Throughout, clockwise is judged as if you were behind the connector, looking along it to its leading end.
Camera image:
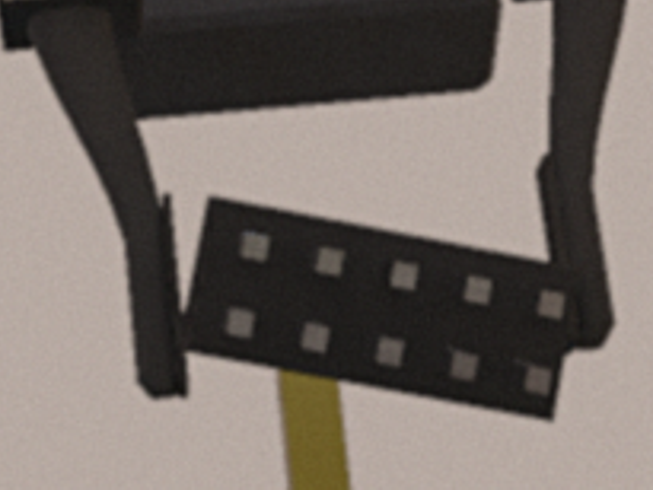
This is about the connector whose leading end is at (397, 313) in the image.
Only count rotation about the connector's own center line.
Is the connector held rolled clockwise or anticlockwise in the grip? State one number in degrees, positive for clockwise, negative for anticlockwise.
-16.8

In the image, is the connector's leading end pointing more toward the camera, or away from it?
Toward

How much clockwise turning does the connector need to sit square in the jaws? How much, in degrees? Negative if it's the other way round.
16.8
